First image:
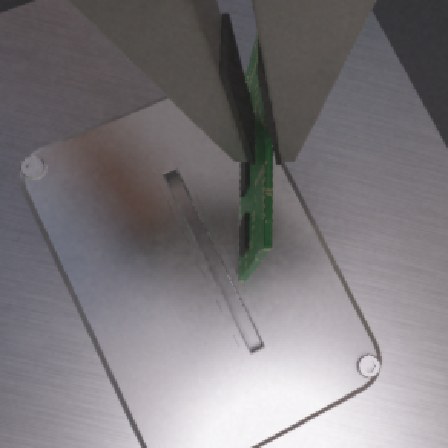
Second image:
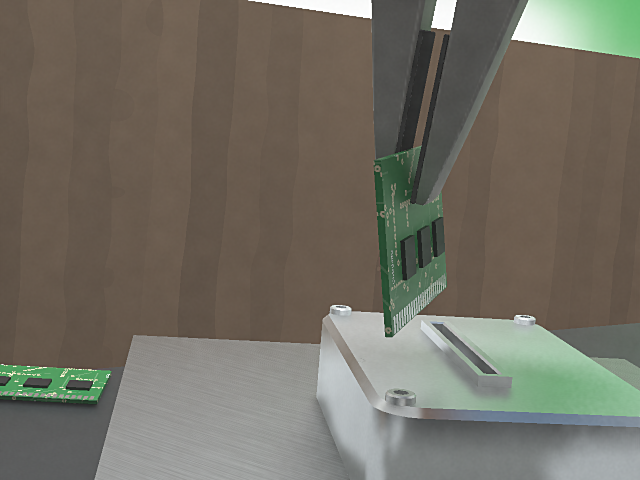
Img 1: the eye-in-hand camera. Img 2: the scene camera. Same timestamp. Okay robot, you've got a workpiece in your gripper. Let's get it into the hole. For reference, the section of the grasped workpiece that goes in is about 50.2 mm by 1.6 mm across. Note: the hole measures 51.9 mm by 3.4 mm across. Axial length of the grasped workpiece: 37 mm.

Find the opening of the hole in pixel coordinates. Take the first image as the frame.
(213, 259)
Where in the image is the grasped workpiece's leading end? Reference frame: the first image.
(242, 182)
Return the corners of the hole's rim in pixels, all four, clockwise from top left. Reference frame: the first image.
(163, 174), (175, 168), (263, 346), (251, 352)
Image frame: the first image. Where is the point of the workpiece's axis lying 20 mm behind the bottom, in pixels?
(255, 152)
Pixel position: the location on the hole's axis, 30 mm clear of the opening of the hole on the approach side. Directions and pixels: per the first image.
(205, 238)
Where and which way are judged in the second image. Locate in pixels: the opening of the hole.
(461, 345)
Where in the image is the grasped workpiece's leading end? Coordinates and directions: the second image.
(419, 310)
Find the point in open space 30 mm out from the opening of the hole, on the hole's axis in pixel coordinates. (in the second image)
(474, 223)
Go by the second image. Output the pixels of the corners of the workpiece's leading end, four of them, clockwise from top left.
(385, 337), (440, 288), (446, 288), (393, 337)
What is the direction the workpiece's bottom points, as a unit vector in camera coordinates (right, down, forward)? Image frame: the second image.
[0.07, 0.99, 0.15]
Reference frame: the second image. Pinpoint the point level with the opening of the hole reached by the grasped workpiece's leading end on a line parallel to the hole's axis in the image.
(415, 355)
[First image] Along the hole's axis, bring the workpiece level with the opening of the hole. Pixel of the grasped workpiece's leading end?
(242, 193)
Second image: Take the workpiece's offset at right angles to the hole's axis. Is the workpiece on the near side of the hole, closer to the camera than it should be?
Yes
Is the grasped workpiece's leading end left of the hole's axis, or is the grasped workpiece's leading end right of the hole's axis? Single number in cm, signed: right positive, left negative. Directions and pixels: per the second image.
-1.1
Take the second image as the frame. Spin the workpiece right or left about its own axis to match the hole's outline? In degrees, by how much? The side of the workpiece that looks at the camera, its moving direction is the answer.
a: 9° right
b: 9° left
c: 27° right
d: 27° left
c
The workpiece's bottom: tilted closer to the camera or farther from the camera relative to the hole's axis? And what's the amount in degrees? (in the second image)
2° farther
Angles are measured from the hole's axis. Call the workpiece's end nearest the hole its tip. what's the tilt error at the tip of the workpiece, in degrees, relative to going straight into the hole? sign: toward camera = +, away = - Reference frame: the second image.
-2°
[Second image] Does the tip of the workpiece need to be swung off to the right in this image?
No.
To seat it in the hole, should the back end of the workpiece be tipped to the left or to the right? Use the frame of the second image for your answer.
right
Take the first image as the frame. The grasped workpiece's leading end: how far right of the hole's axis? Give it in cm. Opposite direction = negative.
0.7
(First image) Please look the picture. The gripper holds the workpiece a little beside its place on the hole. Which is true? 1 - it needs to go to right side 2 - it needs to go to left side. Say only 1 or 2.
2
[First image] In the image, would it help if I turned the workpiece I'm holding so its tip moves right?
Yes
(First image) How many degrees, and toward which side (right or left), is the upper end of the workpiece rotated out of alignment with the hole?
8° to the right
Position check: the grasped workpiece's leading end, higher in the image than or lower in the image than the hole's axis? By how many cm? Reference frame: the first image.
1.8 cm higher
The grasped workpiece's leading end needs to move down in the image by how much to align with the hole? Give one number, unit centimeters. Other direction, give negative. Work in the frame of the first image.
1.8
